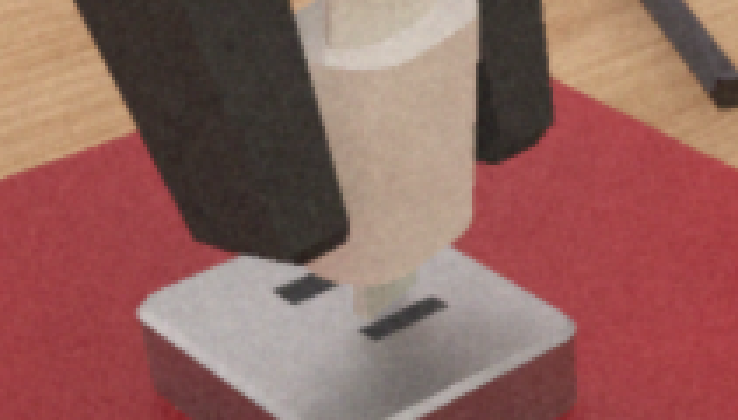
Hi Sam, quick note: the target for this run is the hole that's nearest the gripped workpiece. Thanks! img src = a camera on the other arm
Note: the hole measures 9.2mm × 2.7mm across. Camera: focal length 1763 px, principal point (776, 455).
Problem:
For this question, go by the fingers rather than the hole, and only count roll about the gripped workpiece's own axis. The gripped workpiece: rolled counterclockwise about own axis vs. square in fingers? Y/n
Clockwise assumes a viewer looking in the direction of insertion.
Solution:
yes

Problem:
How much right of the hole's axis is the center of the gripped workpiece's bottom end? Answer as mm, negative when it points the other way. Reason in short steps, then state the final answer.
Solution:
Leading end at (386, 298), hole at (404, 317)
Gap along the axis ≈ 1.1 mm
Pushed straight in, it lands at (387, 307)
Its miss has a component of 16.2 px left
Scale that way ≈ 10.44 px/mm
Offset = 16.2 / 10.44 = 1.6 mm
=> -1.6

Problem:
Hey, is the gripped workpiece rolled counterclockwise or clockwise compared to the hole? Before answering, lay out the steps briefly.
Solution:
Across its leading end, its midline runs from (379, 295) to (392, 301)
Matched to the hole, that would run from (381, 294) to (391, 302)
So it's rolled about 14° counterclockwise
=> counterclockwise

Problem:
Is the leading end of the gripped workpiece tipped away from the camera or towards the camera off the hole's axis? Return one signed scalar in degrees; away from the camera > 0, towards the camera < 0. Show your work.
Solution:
If it were straight, the gripped workpiece would be seen about 58° from end-on
It's seen about 52° from end-on
Its top leans 58 - 52 = 6° towards the camera, so its leading end points away from the camera
=> 6

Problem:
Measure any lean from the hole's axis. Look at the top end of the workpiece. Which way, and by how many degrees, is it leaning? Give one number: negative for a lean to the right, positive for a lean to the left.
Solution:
-4°

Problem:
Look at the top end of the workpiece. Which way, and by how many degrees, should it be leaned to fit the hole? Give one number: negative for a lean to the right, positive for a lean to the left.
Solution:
+4°
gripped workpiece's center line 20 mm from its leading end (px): (384, 122)
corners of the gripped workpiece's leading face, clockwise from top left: (354, 314), (404, 277), (416, 283), (367, 320)
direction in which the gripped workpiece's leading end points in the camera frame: [-0.14, 0.73, 0.67]
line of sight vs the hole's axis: 57 degrees
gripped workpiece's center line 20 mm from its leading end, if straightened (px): (367, 112)
